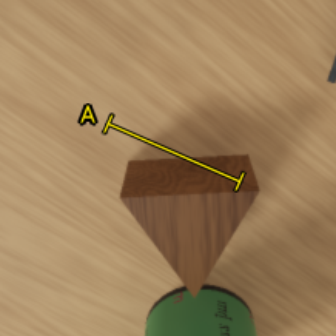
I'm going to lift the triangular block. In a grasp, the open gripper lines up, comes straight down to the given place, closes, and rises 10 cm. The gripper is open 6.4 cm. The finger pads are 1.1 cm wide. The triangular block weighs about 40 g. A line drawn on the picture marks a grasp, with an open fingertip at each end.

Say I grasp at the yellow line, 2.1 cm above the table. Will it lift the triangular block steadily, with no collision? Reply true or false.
false
